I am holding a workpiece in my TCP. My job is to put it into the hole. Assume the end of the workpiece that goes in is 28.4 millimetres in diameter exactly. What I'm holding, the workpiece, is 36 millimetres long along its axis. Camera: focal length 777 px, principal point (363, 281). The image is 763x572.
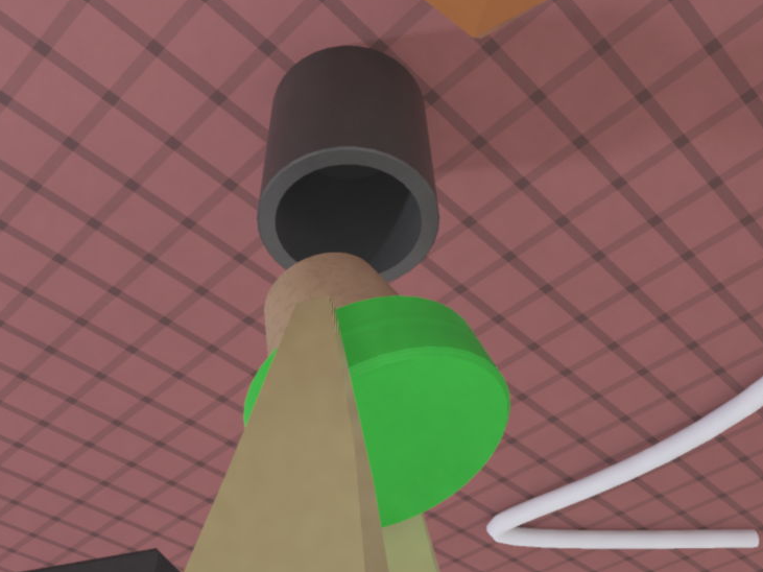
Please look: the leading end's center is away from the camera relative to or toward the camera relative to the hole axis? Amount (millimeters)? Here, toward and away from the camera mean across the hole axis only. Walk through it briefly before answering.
Leading end at (323, 301), hole at (348, 225)
Gap along the axis ≈ 16.7 mm
Pushed straight in, it lands at (325, 243)
Its miss has a component of 18.4 px away from the camera
Scale that way ≈ 3.91 px/mm
Offset = 18.4 / 3.91 = 4.7 mm
=> Away, 4.7 mm

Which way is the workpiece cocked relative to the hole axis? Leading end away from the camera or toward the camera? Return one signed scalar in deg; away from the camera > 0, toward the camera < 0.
+5

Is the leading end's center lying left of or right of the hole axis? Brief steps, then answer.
Leading end at (323, 301), hole at (348, 225)
Gap along the axis ≈ 16.7 mm
Pushed straight in, it lands at (325, 243)
Its miss has a component of 22.9 px left
Scale that way ≈ 5.08 px/mm
Offset = 22.9 / 5.08 = 4.5 mm
=> Left

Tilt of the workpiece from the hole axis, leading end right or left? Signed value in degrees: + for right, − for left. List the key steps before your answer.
Leading end at (323, 301)
30 mm back along its center line: (378, 420)
If it were straight, that would be at (318, 437)
The difference has a component of 59.5 px right
At about 6.45 px/mm, that's 59.5 / 6.45 = 9.2 mm
Its rear end leans asin(9.2 / 30) = 18° that way, so its leading end points left
=> -18

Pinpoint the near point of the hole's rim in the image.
(350, 164)

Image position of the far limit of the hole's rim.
(346, 278)

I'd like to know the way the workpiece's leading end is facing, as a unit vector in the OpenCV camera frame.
[-0.32, -0.59, 0.74]

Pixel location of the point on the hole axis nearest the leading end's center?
(348, 283)
